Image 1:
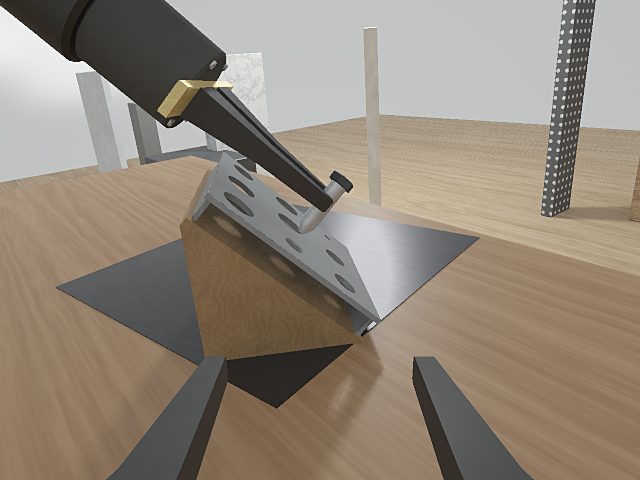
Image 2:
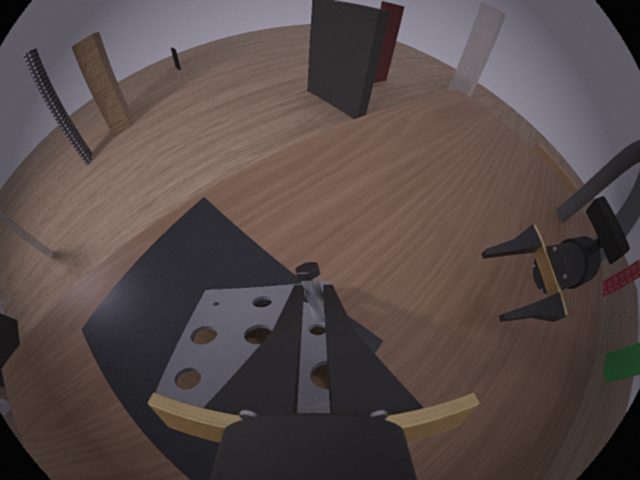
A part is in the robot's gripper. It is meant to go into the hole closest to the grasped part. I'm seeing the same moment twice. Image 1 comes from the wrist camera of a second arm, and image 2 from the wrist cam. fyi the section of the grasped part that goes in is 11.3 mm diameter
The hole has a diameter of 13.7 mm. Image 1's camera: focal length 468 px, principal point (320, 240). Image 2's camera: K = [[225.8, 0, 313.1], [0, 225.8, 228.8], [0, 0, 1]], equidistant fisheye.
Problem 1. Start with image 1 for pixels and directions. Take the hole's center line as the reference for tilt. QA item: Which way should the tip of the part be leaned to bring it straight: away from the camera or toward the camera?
The tip should be leaned 11° away from the camera.

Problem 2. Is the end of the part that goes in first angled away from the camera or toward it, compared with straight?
toward

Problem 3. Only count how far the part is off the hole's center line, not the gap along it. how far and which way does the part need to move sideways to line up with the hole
2 mm right

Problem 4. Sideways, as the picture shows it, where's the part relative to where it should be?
Too far left

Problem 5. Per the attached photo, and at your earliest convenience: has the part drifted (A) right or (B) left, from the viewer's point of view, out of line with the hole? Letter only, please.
B

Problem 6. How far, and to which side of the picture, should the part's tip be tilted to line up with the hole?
2° to the left

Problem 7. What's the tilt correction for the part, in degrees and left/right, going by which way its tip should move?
2° left

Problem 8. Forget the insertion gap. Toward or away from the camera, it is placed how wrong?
Too much toward the camera

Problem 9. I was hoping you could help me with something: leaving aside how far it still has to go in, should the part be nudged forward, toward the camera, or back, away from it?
back
